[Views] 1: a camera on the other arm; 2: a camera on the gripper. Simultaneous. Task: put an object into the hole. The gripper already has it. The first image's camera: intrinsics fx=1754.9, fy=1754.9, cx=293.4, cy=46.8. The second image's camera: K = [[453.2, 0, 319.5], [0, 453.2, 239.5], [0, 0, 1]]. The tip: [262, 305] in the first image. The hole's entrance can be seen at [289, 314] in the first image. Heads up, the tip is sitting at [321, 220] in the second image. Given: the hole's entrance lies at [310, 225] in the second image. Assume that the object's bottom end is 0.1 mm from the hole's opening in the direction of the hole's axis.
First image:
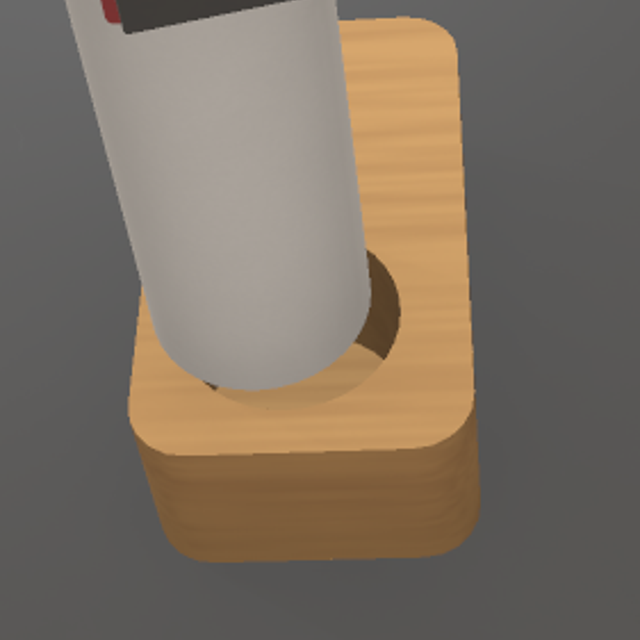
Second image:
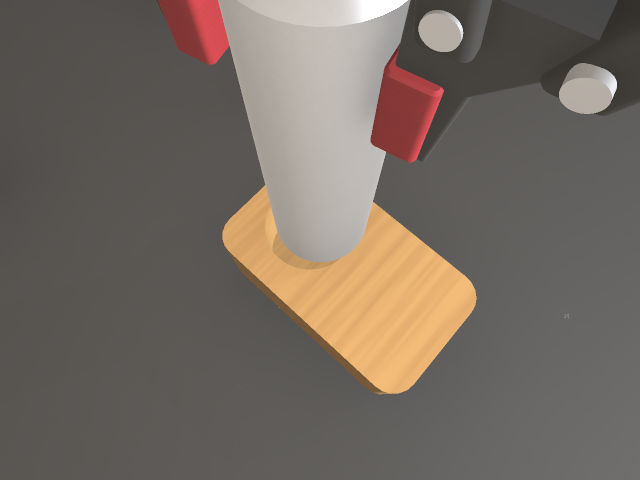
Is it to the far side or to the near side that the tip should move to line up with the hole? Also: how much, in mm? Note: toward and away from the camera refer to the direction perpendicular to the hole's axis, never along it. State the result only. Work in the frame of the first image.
2 mm to the near side

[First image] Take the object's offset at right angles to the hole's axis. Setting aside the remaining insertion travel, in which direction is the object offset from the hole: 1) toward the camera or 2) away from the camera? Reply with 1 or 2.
2

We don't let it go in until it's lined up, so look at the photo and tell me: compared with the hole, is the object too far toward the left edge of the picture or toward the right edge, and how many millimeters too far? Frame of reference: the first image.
Toward the left edge, 3 mm

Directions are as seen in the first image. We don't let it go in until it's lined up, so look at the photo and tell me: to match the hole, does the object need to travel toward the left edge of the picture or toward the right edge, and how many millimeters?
Toward the right edge, 3 mm

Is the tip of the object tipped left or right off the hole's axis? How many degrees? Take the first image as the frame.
0 degrees
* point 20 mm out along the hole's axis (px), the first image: [272, 221]
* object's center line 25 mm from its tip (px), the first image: [239, 187]
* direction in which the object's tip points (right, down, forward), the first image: [0.11, 0.71, 0.70]
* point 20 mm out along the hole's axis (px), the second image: [308, 201]
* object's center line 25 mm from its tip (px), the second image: [321, 188]
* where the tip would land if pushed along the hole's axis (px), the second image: [321, 221]
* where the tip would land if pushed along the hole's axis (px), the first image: [262, 306]
